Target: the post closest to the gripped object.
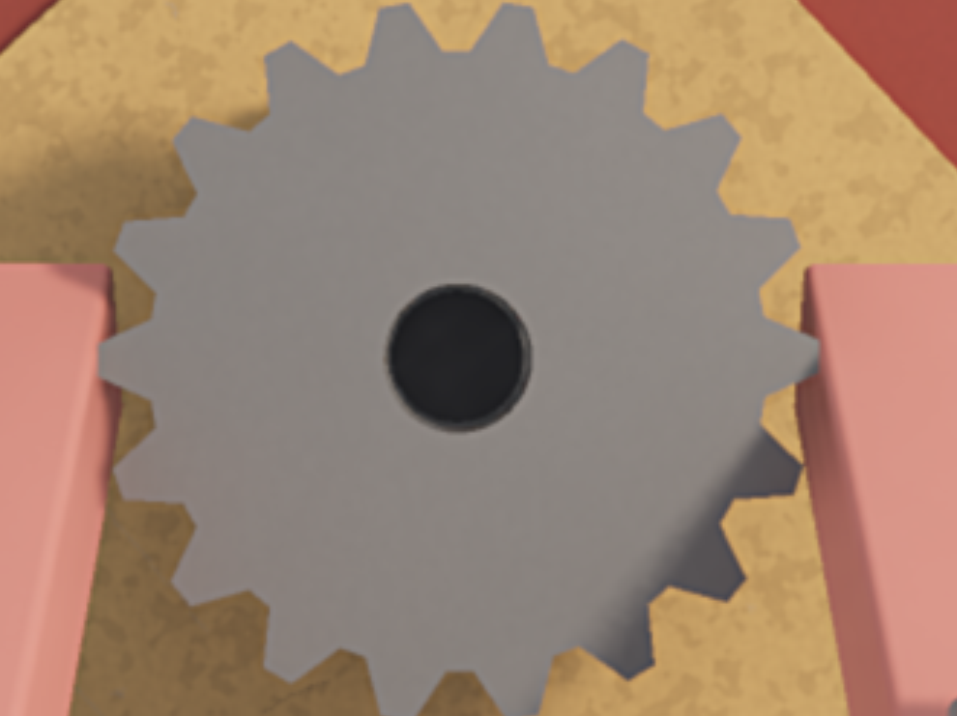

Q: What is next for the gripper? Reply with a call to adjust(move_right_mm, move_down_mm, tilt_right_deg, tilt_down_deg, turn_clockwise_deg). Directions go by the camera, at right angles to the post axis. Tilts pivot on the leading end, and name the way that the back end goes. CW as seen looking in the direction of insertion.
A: adjust(0.0, 0.0, 0, 0, 0)
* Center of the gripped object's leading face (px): x=458, y=356
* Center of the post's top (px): x=457, y=356
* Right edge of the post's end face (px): x=523, y=356
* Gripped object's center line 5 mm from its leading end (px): x=458, y=357
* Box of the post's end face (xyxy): [391, 290, 523, 422]
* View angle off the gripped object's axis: 1 degree
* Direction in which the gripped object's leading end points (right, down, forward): [0.00, 0.07, 1.00]
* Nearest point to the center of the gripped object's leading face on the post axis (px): x=457, y=357
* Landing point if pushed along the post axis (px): x=458, y=355
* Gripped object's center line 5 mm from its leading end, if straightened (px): x=458, y=357
